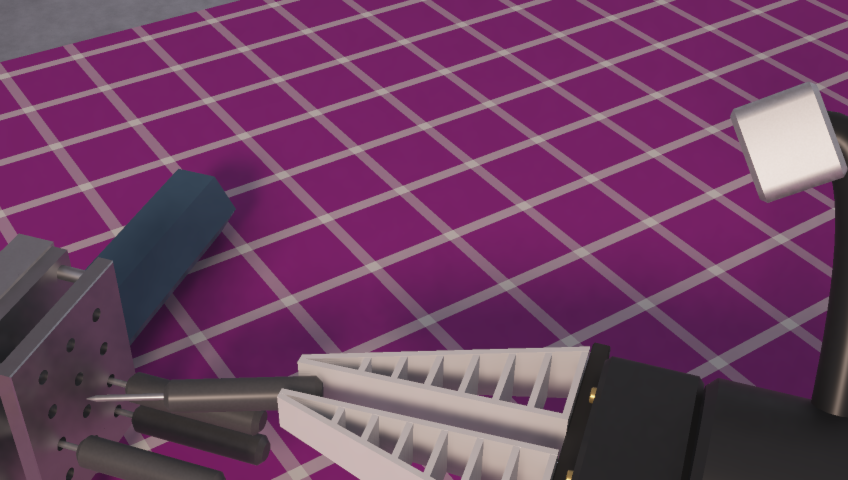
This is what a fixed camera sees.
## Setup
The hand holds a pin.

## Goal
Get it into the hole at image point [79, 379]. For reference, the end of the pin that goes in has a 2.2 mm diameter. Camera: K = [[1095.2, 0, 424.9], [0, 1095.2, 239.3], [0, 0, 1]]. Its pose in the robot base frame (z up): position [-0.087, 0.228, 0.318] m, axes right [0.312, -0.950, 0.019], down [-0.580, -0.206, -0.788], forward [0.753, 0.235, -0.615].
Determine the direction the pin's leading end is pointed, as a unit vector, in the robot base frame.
[-0.34, 0.94, -0.03]
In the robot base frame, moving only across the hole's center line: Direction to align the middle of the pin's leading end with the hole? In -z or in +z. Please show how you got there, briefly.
Move down in the image ≈ -5.4 mm, along [-0.78, 0.00, -0.62]
Move away from the camera ≈ 6.5 mm, along [0.62, 0.00, -0.78]
z: -5.4 × -0.62 + 6.5 × -0.78 = -1.7 mm
=> -z
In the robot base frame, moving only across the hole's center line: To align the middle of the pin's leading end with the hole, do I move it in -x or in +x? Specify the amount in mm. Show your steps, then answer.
Move down in the image ≈ -5.4 mm, along [-0.78, 0.00, -0.62]
Move away from the camera ≈ 6.5 mm, along [0.62, 0.00, -0.78]
x: -5.4 × -0.78 + 6.5 × 0.62 = 8.2 mm
=> +x, 8.2 mm
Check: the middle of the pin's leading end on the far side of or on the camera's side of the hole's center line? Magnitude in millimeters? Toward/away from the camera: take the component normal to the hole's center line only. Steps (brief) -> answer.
Leading end at [86, 398], hole at [79, 379]
Gap along the axis ≈ 8.4 mm
Pushed straight in, it lands at [63, 392]
Its miss has a component of 10.1 px towards the camera
Scale that way ≈ 1.55 px/mm
Offset = 10.1 / 1.55 = 6.5 mm
=> camera's side, 6.5 mm
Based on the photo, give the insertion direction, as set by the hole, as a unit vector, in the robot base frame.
[0.00, 1.00, 0.00]
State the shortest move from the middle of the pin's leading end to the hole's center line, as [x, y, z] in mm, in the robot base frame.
[8.3, 0.0, -1.8]
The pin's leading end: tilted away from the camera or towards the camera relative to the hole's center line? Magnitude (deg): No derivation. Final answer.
towards, 11°
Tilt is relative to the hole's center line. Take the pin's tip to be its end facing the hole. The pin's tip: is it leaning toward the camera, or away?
toward
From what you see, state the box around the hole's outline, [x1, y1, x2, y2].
[74, 371, 83, 386]
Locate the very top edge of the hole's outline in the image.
[81, 372]
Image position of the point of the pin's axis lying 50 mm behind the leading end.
[243, 394]
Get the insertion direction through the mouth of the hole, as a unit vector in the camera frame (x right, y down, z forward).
[-0.95, -0.21, 0.23]
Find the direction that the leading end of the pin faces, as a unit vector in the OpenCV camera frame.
[-1.00, 0.03, -0.02]
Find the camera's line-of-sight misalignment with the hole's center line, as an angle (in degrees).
61°
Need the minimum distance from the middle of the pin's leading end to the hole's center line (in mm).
8.5 mm
